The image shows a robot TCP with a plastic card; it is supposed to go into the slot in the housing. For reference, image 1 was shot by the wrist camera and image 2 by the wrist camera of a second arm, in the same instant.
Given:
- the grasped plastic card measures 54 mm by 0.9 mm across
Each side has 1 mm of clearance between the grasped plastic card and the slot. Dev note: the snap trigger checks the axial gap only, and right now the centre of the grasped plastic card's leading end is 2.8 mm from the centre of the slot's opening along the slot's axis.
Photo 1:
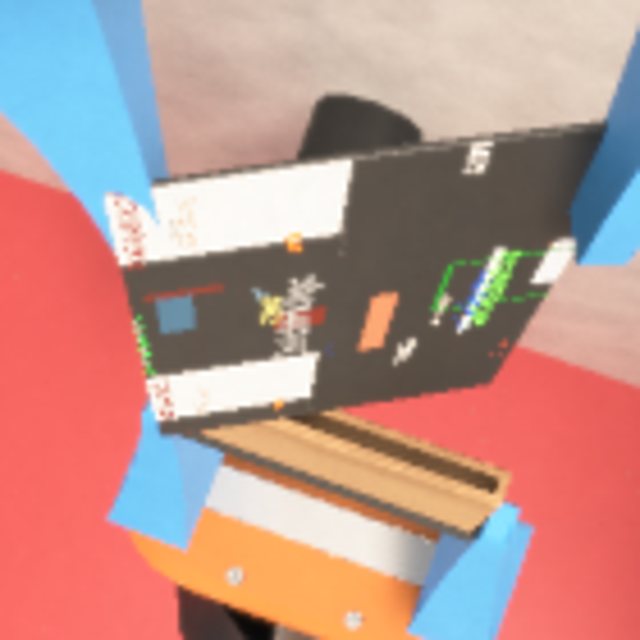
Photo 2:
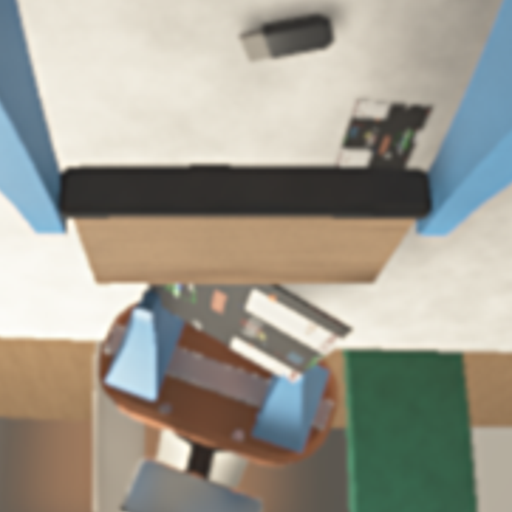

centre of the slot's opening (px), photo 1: (335, 427)
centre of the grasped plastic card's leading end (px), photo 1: (327, 409)
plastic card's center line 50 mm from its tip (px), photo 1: (355, 292)
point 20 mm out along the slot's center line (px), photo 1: (339, 401)
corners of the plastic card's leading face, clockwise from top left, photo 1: (168, 431), (480, 381), (482, 386), (169, 436)
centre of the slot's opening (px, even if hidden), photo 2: (235, 271)
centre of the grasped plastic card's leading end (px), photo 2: (244, 267)
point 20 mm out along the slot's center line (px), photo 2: (231, 301)
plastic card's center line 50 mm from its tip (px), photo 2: (229, 317)
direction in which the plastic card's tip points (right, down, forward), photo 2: [0.01, -0.22, -0.98]
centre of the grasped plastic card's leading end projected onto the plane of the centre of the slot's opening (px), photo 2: (245, 263)
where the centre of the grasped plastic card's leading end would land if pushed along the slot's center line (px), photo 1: (327, 412)

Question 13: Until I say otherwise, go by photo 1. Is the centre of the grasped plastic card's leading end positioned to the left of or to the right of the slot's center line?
left

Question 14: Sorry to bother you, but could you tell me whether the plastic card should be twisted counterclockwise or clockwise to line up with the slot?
Clockwise

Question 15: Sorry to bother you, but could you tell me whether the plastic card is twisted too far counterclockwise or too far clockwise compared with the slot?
Counterclockwise

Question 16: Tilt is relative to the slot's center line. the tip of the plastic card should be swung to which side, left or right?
right

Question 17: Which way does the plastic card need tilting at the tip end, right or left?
Right

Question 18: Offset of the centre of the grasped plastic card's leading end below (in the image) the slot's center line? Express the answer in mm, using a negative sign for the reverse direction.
-2.5

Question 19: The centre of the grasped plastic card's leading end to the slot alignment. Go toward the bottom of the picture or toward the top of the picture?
down

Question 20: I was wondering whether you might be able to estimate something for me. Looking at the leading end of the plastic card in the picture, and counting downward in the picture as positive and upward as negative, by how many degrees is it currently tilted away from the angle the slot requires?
+4°

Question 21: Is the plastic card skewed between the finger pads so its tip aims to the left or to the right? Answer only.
left

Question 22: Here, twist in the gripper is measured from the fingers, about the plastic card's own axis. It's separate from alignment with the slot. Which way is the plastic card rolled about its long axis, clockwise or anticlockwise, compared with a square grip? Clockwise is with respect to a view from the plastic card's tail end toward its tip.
anticlockwise

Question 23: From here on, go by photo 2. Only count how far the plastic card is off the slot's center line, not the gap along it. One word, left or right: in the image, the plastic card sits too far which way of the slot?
right
